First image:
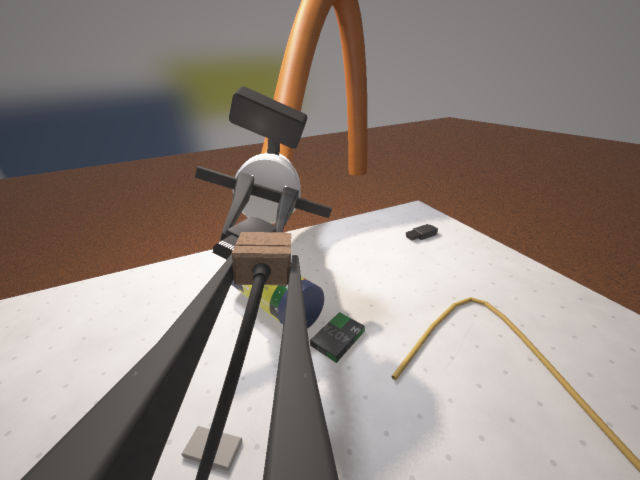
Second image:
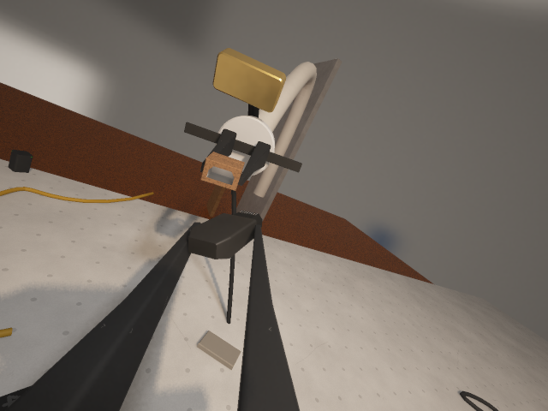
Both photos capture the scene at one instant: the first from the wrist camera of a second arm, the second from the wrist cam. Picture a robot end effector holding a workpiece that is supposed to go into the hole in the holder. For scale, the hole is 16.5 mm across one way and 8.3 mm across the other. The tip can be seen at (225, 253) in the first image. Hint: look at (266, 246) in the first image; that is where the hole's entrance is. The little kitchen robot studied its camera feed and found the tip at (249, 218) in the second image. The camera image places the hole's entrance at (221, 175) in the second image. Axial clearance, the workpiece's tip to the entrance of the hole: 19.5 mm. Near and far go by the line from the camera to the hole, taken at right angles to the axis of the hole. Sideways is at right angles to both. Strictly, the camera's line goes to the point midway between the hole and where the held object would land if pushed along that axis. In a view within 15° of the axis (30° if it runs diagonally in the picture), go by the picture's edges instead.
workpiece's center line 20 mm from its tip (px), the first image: (245, 240)
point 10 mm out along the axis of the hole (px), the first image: (268, 238)
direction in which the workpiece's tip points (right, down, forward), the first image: [-0.32, 0.36, -0.88]
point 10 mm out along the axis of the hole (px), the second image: (218, 179)
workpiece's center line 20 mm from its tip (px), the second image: (233, 228)
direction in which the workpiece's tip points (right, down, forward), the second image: [0.35, -0.22, 0.91]
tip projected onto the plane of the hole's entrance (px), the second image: (251, 205)
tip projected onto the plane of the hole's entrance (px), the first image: (216, 270)
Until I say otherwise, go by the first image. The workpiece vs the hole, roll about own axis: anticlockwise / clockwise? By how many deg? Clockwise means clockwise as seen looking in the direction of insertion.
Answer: anticlockwise, 16°
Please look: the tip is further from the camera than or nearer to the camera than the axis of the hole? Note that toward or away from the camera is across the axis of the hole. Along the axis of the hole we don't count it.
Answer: further
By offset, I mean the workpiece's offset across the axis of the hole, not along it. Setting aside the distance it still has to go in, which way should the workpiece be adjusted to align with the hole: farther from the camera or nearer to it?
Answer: Nearer
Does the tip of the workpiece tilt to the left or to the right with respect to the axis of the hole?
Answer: left
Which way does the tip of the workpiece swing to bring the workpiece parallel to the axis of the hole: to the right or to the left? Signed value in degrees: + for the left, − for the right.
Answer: -22
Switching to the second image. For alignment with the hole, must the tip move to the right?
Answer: no
